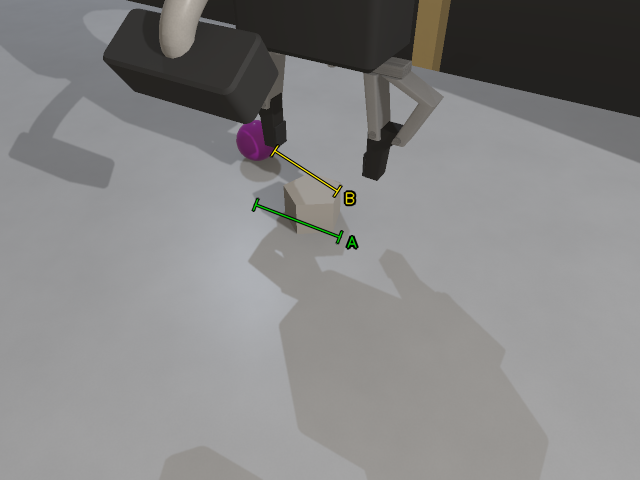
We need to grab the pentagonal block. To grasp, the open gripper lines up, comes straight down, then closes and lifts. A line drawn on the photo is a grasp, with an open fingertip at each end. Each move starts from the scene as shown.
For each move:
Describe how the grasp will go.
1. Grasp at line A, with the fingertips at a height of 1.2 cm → A finger catches its edge, and pushes it aside.
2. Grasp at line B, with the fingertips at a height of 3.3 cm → The fingers miss it, and close on air.
